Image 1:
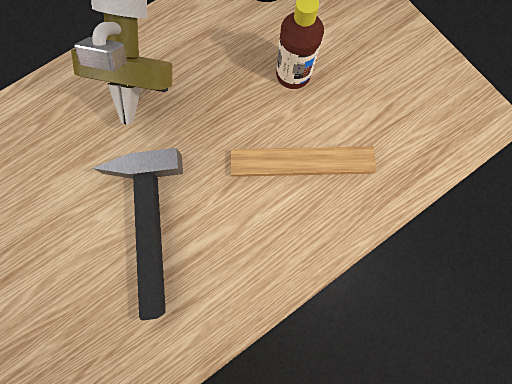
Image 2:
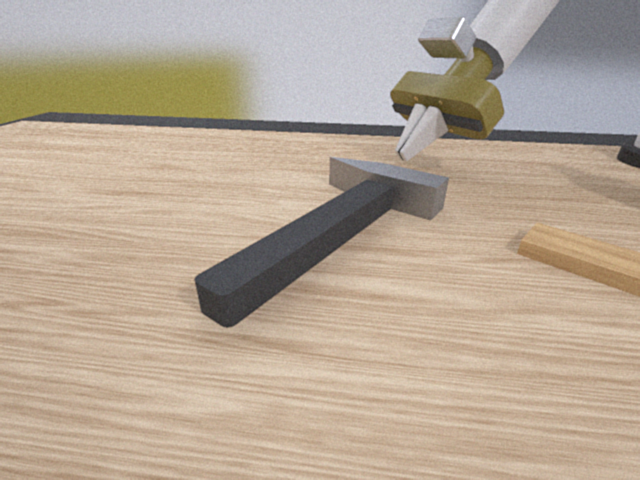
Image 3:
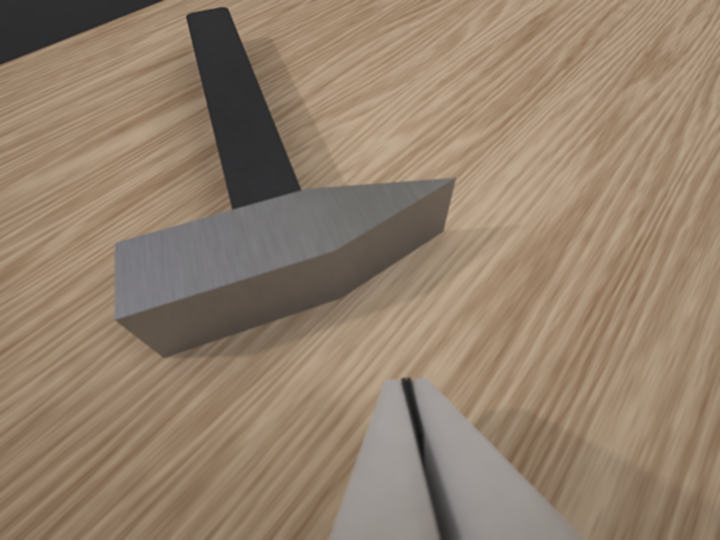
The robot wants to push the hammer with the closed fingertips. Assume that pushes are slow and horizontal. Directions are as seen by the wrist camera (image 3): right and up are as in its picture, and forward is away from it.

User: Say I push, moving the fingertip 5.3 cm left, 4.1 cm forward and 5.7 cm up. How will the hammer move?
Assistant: It slides along with almost no turn.

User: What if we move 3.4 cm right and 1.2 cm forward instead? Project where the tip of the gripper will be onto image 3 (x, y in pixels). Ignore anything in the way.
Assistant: (510, 388)
